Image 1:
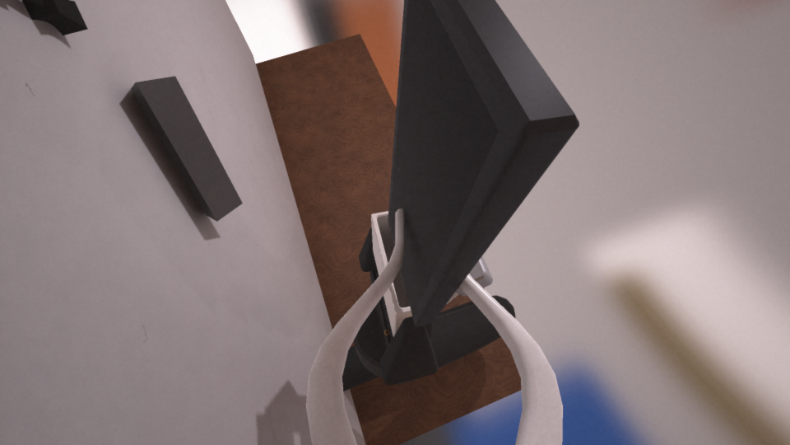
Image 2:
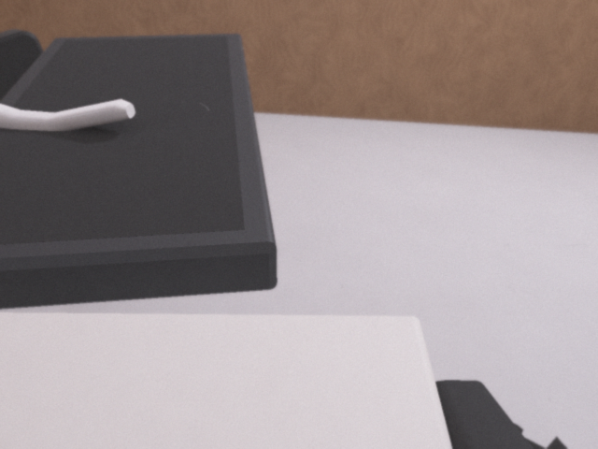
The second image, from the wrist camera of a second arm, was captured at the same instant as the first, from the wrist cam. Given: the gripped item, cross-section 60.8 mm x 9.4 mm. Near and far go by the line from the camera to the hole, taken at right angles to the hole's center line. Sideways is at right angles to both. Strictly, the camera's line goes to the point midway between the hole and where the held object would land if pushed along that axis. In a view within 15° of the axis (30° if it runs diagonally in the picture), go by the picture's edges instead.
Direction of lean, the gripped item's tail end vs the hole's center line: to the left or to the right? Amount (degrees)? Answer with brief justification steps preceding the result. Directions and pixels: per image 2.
Tip at [75, 284]
50 mm back along its center line: [119, 146]
If it were straight, that would be at [149, 146]
The difference has a component of 27.5 px to the left
At about 4.71 px/mm, that's 27.5 / 4.71 = 5.8 mm
Its tail end leans asin(5.8 / 50) = 7° that way, so its tip points to the right
So: 7° left

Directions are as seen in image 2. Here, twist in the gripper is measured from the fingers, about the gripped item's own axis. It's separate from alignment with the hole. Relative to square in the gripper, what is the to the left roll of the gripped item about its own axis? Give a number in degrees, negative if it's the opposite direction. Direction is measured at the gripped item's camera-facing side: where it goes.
-13

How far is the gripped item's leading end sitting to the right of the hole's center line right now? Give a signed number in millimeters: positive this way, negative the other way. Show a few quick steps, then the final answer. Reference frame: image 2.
Tip at [75, 284], hole at [161, 358]
Gap along the axis ≈ 12.1 mm
Pushed straight in, it lands at [45, 341]
Its miss has a component of 114.2 px to the left
Scale that way ≈ 7.71 px/mm
Offset = 114.2 / 7.71 = 14.8 mm
So: -14.8
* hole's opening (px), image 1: [395, 256]
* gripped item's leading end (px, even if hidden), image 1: [408, 267]
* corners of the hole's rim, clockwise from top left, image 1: [376, 216], [392, 213], [419, 303], [399, 308]
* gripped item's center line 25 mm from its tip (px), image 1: [413, 247]
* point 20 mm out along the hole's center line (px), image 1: [396, 237]
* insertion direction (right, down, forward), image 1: [-0.03, 0.59, 0.81]
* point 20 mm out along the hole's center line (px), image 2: [186, 270]
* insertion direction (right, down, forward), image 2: [-0.01, 0.53, -0.85]
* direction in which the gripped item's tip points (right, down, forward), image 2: [0.12, 0.53, -0.84]
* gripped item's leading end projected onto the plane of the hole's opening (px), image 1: [407, 277]
